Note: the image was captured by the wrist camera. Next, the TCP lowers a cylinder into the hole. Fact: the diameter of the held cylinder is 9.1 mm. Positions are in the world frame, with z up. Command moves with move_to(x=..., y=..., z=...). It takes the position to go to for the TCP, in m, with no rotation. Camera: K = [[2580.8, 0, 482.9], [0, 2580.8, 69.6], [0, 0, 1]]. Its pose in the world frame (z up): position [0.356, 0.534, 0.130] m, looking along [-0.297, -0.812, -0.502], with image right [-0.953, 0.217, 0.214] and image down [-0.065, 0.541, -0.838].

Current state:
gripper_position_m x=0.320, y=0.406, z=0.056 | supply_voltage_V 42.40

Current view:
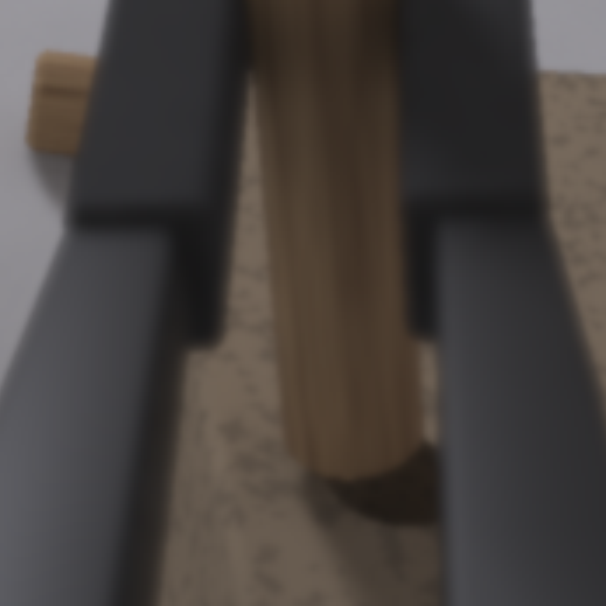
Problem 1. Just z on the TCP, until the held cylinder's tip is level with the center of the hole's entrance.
move_to(x=0.320, y=0.406, z=0.054)
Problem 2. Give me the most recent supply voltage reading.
42.40 V
